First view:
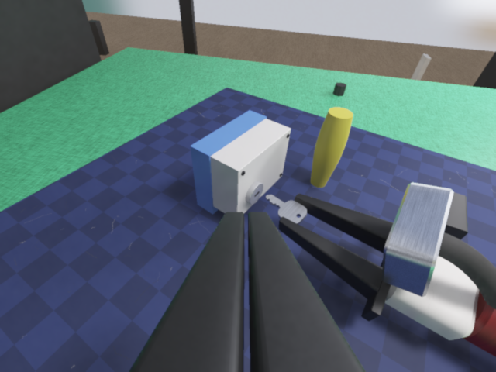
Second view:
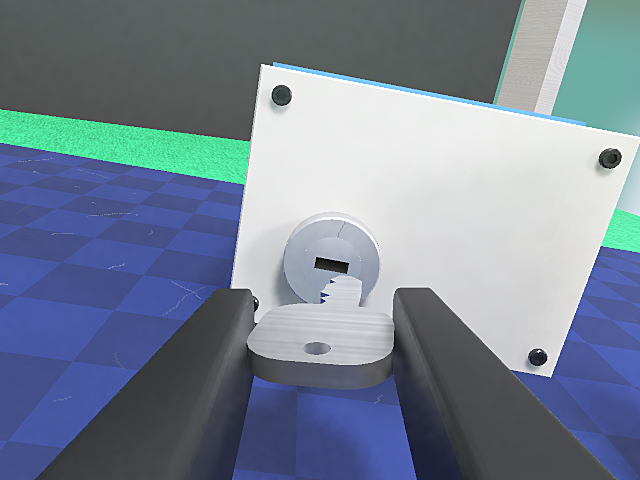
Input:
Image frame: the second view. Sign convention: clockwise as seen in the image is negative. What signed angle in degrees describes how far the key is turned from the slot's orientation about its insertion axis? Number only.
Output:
10.7

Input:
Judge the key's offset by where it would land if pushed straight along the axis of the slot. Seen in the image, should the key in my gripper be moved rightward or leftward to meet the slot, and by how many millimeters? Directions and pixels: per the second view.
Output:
Leftward, 3 mm

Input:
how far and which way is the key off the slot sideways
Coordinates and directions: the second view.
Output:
3 mm right

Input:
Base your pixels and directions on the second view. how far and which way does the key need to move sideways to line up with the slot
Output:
3 mm left

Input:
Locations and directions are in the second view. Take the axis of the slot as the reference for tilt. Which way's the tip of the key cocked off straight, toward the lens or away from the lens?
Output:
Away

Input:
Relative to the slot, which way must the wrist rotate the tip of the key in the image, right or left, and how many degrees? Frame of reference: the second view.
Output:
Left, 7.0 degrees
